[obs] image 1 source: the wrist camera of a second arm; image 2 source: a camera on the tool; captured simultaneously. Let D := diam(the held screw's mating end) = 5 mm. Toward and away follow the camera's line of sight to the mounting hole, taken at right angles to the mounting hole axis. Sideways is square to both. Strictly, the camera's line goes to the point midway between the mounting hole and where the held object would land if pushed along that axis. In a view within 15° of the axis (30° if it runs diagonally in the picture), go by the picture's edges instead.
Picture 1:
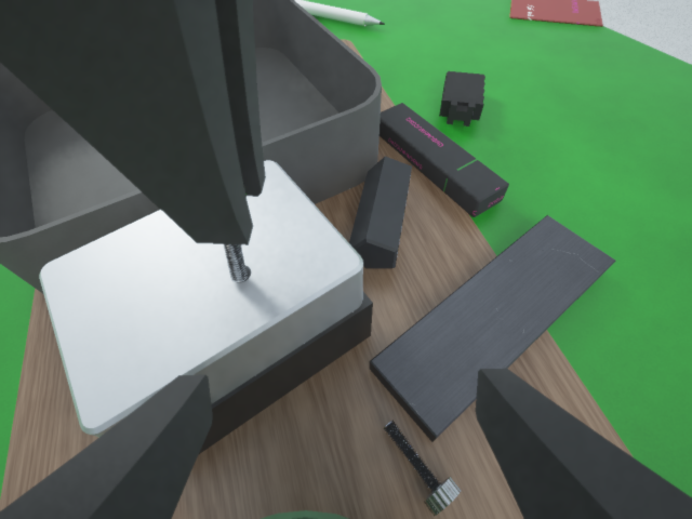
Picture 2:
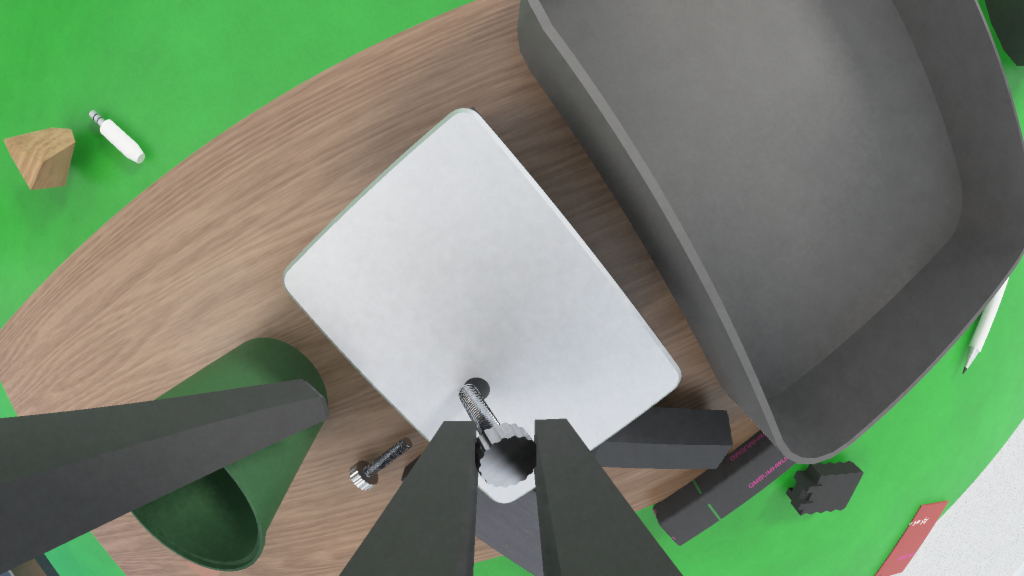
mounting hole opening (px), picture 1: [240, 273]
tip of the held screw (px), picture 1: [239, 277]
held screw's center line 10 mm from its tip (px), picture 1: [233, 250]
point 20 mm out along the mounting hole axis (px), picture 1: [221, 233]
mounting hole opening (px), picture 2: [476, 389]
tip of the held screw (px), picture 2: [467, 392]
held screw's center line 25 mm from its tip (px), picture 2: [501, 448]
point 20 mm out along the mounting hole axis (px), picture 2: [472, 432]
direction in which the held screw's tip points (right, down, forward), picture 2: [-0.33, -0.24, 0.91]
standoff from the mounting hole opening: 1.2 mm
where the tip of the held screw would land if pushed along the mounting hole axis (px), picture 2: [467, 390]
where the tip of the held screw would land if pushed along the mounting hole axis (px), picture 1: [240, 279]
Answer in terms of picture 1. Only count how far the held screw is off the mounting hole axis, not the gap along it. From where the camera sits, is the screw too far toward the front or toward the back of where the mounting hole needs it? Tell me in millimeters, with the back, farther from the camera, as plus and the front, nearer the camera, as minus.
-1.9 mm
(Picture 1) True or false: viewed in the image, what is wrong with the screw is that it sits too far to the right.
False
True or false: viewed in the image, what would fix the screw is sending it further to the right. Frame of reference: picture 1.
True
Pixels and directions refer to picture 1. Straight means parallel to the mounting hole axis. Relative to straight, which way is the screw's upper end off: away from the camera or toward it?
Its upper end is off away from the camera.
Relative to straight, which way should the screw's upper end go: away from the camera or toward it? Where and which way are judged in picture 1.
Its upper end should go toward the camera.
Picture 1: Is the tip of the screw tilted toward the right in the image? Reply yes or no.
no
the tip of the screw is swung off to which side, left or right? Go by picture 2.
left
